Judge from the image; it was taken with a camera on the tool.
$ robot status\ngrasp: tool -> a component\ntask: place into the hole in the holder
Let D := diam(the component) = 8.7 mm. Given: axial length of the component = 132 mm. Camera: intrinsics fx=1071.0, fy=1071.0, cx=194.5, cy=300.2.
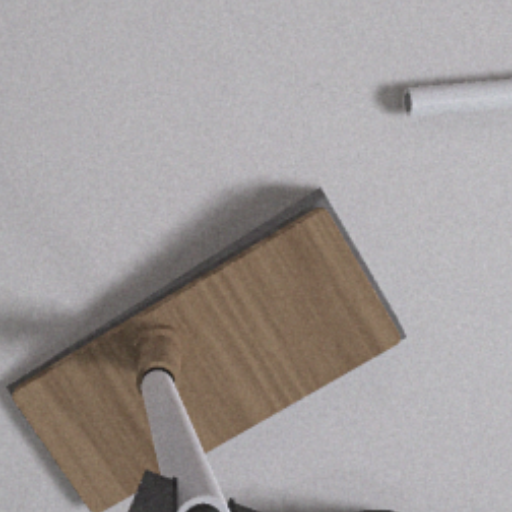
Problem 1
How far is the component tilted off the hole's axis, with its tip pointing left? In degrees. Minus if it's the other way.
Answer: +4

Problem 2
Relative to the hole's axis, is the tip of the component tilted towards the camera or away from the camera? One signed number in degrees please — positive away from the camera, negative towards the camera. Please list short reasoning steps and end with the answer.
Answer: Tip at (157, 386)
50 mm back along its center line: (168, 421)
If it were straight, that would be at (149, 461)
The difference has a component of 40.1 px towards the camera
At about 4.2 px/mm, that's 40.1 / 4.2 = 9.5 mm
Its back end leans asin(9.5 / 50) = 11° that way, so its tip points away from the camera
Answer: +11
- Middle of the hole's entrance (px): (158, 382)
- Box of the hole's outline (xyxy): [141, 366, 175, 398]
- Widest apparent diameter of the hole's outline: 34 px
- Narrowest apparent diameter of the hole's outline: 32 px
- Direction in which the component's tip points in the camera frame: [-0.08, -0.07, 0.99]
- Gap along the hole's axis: 3.5 mm
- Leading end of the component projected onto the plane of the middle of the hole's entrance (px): (158, 382)
